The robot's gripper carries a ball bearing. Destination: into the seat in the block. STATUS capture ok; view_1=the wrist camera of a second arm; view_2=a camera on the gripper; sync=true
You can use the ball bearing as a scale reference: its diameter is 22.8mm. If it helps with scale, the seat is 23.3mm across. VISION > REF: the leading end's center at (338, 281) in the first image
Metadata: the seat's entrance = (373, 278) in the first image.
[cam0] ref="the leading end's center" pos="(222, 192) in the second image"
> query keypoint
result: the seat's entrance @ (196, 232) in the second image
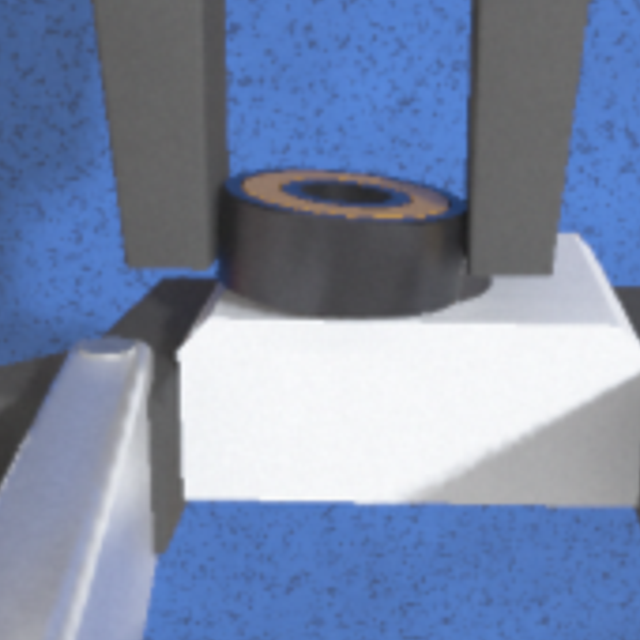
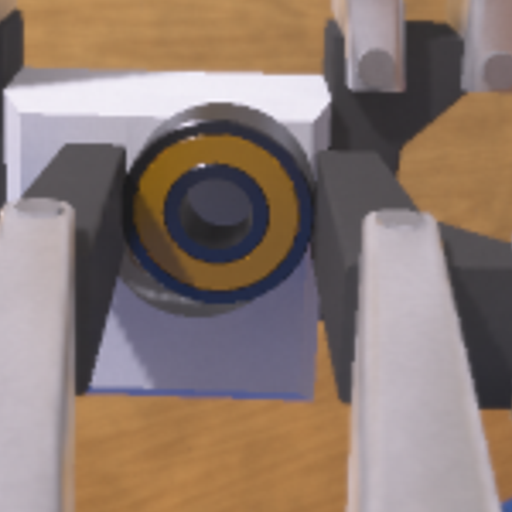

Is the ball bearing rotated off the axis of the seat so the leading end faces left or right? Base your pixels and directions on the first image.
Left
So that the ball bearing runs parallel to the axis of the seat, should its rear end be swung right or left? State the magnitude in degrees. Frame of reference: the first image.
Left, 5°
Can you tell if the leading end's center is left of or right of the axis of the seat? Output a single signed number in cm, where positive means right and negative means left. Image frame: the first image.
-0.34
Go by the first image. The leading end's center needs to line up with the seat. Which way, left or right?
Right
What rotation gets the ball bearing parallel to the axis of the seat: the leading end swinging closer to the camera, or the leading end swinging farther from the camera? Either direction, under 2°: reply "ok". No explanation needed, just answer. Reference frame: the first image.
ok
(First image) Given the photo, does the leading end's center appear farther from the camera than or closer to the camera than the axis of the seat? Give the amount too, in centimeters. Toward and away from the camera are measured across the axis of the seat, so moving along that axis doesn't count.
Closer, 0.56 cm
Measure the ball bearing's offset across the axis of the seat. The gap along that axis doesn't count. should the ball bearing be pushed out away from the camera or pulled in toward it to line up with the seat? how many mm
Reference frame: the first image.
pushed out away from the camera, 5.6 mm
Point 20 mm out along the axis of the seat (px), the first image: (375, 71)
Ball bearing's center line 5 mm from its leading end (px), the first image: (343, 229)
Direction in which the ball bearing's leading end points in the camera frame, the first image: [-0.10, 0.96, 0.27]
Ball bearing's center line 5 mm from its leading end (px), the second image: (219, 205)
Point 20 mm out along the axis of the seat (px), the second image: (191, 294)
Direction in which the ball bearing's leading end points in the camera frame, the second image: [0.11, -0.29, 0.95]
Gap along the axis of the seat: 0.11 cm
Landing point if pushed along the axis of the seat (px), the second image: (222, 189)
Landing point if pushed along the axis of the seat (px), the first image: (338, 293)
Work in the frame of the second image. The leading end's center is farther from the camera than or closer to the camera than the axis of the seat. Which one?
Closer
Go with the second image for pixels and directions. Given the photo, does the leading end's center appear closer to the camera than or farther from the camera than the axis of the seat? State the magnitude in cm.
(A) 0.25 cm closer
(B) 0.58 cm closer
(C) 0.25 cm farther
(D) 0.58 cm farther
B
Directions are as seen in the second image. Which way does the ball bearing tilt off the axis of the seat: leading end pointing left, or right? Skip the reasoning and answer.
Right
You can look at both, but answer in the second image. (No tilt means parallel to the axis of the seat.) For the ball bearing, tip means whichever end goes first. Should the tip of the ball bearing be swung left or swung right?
It should be swung left.
